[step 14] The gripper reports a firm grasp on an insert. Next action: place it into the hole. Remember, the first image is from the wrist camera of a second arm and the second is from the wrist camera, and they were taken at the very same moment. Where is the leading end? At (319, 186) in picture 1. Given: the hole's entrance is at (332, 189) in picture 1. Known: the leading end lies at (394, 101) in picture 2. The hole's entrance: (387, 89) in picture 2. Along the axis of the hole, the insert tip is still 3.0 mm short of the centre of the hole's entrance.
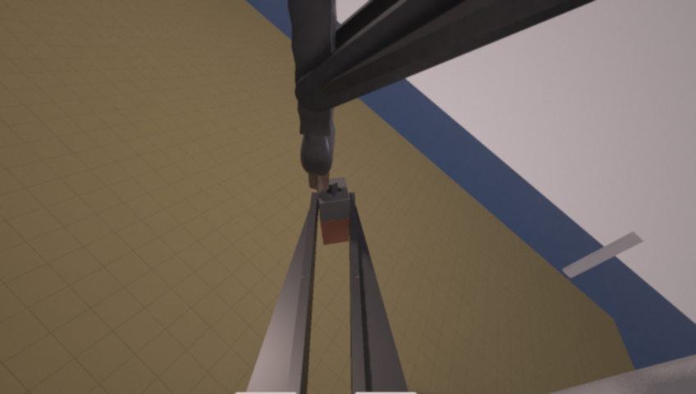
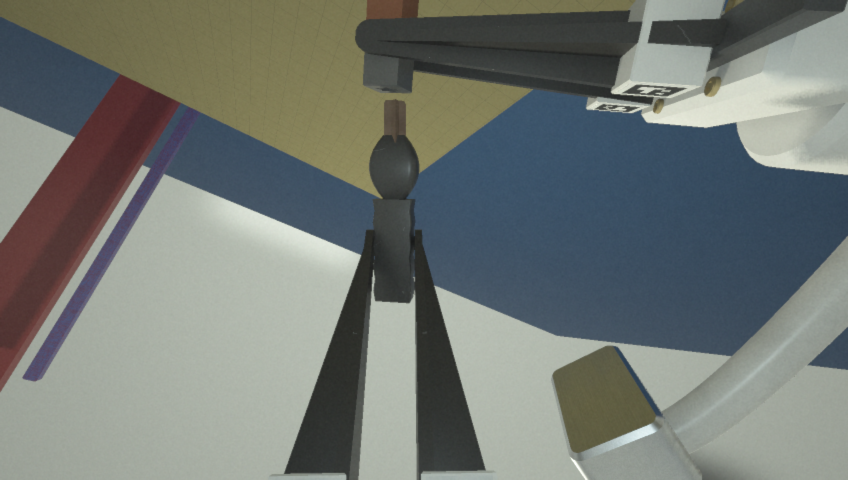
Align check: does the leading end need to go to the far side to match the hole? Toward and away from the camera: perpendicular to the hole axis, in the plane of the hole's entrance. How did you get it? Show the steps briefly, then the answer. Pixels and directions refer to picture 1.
Picture 1: leading end at (319, 186), hole at (332, 189)
Picture 2: leading end at (394, 101), hole at (387, 89)
Let g be the gap along the axis, d the offset away from picture 1's camera, and s the offset to the right in picture 1
s ≈ -5.4 mm
In picture 1 it looks 1.2 mm out along the axis: 0.65 g + 0.76 d + 0.02 s = 1.2
In picture 2 it looks 3.7 mm out along the axis: 0.99 g + 0.06 d - 0.15 s = 3.7
Solving: g = 3.0 mm, d = -0.8 mm
Answer: Yes
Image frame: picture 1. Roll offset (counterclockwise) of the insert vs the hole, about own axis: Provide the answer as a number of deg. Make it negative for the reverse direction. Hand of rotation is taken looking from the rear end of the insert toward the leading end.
-13
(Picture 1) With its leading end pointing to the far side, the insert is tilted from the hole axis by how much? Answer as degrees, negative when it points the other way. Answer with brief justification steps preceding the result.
Leading end at (319, 186)
50 mm back along its center line: (316, 80)
If it were straight, that would be at (309, 71)
The difference has a component of 8.2 px to the near side
At about 1.81 px/mm, that's 8.2 / 1.81 = 4.5 mm
Its rear end leans asin(4.5 / 50) = 5° that way, so its leading end points to the far side
Answer: +5
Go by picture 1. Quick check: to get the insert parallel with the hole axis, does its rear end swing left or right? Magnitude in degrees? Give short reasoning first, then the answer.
Leading end at (319, 186)
50 mm back along its center line: (316, 80)
If it were straight, that would be at (309, 71)
The difference has a component of 6.7 px right
At about 3.55 px/mm, that's 6.7 / 3.55 = 1.9 mm
Its rear end leans asin(1.9 / 50) = 2° that way, so its leading end points left
Answer: 2° left
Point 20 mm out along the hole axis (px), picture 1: (331, 154)
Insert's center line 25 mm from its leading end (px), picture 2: (394, 169)
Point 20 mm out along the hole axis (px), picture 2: (384, 146)
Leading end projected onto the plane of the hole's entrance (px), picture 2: (395, 92)
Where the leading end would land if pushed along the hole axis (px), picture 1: (319, 191)
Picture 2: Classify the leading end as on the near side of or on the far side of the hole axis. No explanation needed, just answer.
Far side
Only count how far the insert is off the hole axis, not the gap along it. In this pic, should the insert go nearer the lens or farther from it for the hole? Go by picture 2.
Nearer
